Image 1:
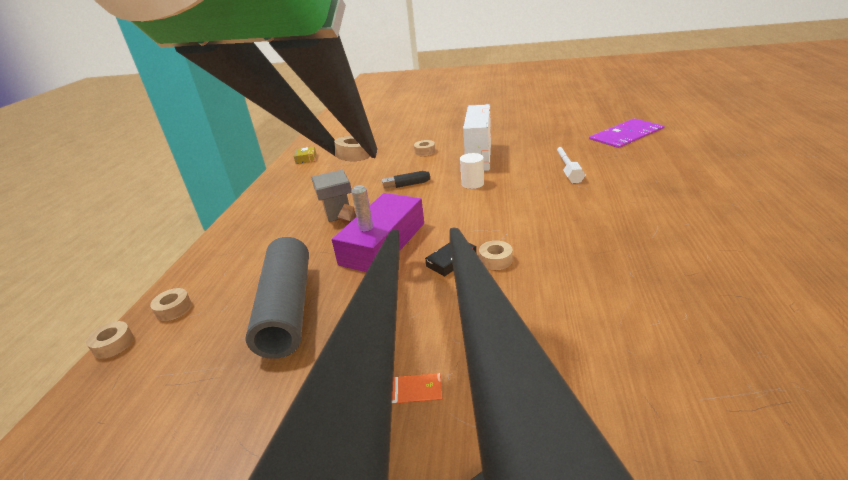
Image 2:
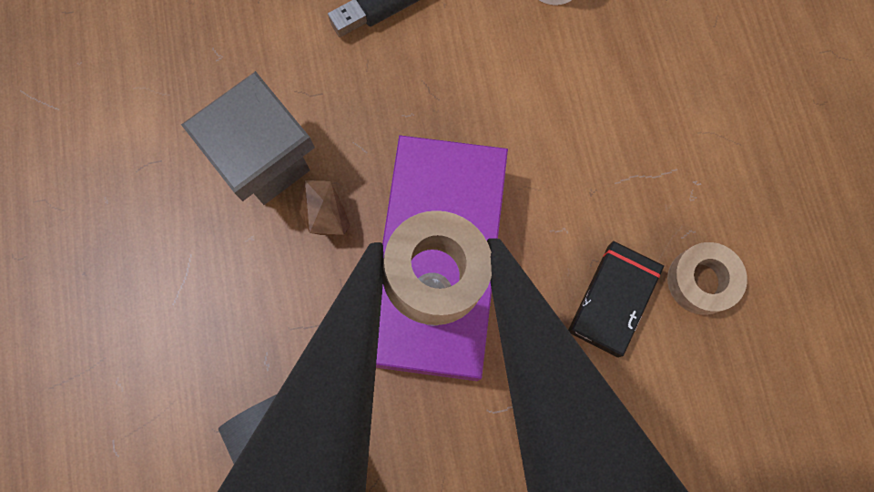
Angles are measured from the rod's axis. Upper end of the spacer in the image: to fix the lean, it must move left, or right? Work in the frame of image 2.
left

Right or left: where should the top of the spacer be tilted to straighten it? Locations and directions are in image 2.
left

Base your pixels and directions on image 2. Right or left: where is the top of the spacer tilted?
right

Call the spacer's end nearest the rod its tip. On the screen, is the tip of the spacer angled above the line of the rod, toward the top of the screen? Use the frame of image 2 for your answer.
No
